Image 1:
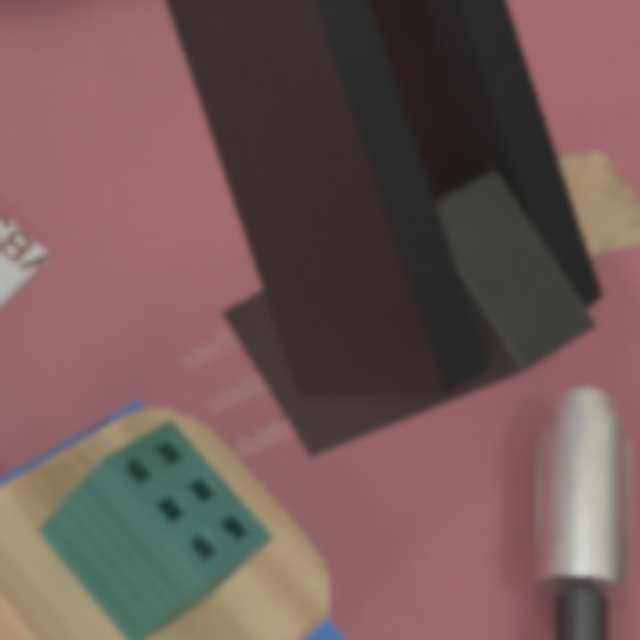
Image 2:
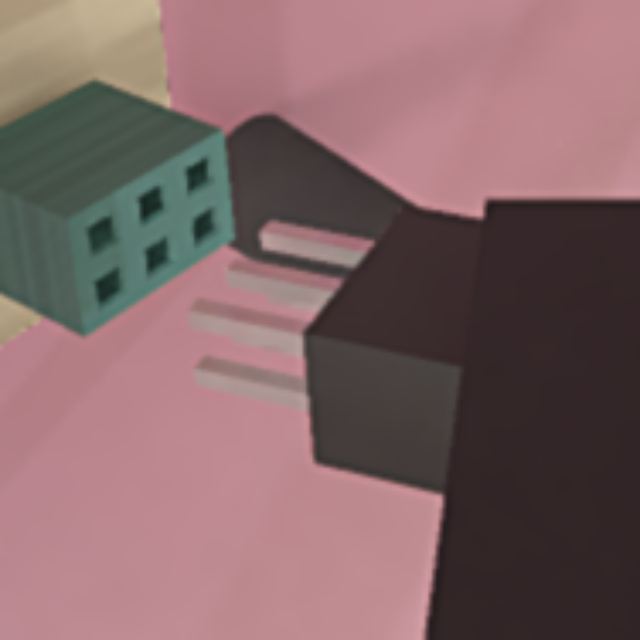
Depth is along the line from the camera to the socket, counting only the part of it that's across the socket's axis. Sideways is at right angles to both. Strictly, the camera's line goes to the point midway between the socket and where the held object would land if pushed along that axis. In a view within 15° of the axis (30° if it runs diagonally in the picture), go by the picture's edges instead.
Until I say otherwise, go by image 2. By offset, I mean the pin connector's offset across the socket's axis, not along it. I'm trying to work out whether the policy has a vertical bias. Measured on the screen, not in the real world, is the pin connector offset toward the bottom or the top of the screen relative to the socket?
Bottom

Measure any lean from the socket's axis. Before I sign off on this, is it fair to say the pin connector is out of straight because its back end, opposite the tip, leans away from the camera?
Yes

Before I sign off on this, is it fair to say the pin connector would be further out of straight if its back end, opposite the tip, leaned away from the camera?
Yes

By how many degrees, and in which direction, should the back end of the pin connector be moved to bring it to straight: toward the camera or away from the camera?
10°, toward the camera

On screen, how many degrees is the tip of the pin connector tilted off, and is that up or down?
11°, down

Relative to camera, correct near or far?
Far

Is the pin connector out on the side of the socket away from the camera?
No
